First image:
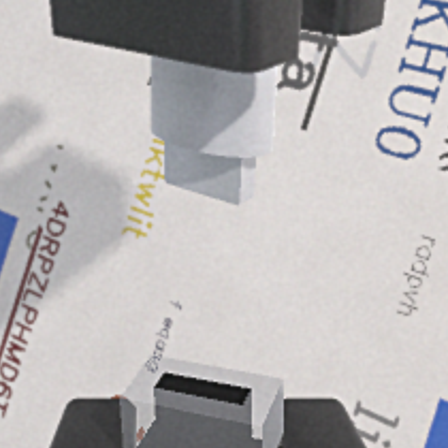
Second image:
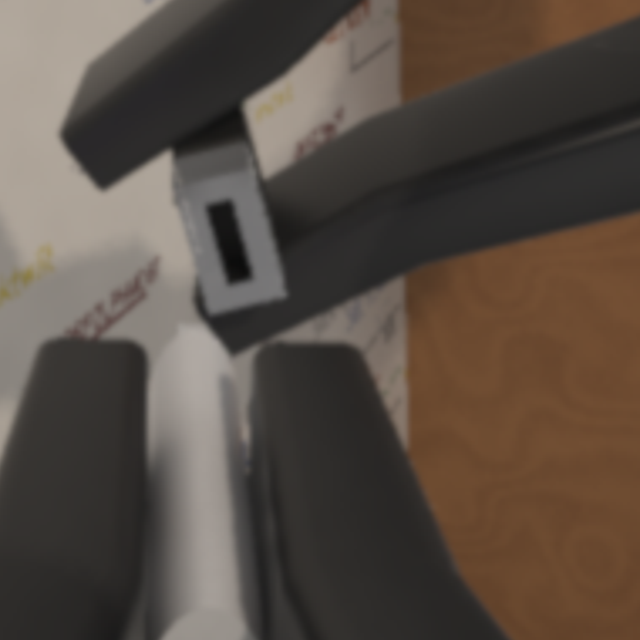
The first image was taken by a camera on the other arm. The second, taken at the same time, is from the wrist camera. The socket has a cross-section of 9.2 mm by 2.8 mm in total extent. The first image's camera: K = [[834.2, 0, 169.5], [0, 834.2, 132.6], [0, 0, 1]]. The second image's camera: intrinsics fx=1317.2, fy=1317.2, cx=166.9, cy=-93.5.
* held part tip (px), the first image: [208, 190]
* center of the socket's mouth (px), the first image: [202, 388]
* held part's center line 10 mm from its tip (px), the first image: [210, 91]
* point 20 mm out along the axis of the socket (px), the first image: [195, 199]
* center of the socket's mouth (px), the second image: [229, 242]
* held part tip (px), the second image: [191, 370]
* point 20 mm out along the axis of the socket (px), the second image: [242, 360]
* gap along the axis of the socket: 19 mm
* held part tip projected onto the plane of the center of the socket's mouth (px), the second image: [186, 256]
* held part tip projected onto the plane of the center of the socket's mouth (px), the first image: [213, 362]
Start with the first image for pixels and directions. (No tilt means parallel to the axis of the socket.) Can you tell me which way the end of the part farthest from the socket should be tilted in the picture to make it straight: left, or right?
Left
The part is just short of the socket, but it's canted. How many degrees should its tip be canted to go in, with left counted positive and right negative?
-3.0°
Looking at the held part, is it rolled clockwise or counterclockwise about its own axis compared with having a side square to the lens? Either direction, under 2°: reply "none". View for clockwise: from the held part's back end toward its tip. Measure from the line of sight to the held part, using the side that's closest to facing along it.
clockwise
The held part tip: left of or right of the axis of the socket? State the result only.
right
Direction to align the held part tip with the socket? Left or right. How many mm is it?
left, 1 mm
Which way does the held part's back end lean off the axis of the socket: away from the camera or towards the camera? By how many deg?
towards, 1.9°
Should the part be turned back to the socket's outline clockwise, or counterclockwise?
counterclockwise
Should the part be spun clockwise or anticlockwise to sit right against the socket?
anticlockwise
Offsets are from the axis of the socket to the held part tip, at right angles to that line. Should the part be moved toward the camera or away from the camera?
toward the camera
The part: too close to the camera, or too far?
Too far
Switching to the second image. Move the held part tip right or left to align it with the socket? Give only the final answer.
right
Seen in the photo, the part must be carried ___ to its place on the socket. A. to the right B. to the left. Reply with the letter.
A
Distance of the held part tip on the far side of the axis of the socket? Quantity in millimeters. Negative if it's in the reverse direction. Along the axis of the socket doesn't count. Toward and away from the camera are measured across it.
+1
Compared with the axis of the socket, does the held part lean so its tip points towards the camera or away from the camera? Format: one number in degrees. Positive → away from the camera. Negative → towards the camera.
+3.6
